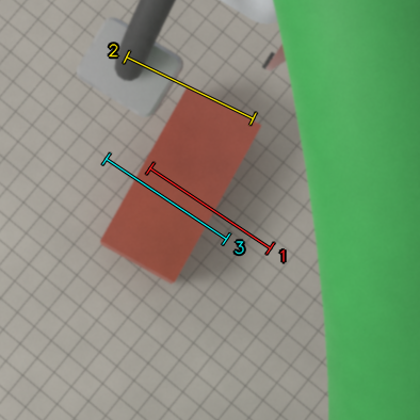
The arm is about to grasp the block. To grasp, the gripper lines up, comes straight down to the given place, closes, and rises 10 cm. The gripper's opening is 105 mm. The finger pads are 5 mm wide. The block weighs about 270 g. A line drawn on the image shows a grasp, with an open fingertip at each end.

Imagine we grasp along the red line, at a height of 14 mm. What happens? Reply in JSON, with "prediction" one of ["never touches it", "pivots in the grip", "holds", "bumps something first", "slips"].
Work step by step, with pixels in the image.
Open fingertips: (150, 168) and (270, 248)
Way in: a finger hits the block at (150, 159).
Answer: {"prediction": "bumps something first"}
